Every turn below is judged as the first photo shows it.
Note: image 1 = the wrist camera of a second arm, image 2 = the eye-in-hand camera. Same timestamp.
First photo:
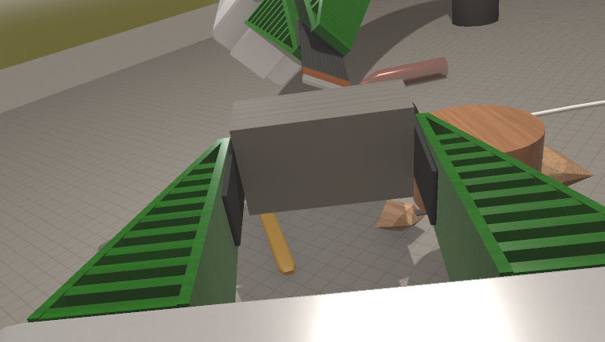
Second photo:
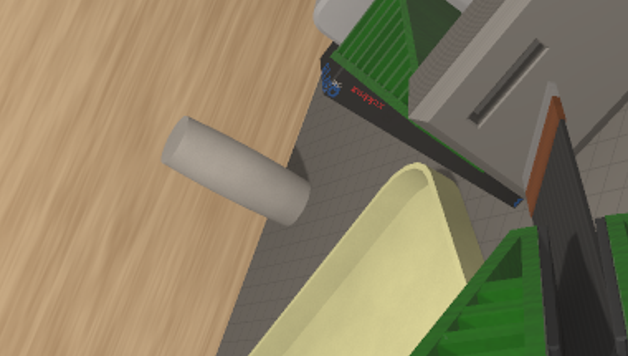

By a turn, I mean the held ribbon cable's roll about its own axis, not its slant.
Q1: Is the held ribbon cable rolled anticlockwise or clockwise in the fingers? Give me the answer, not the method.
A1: anticlockwise
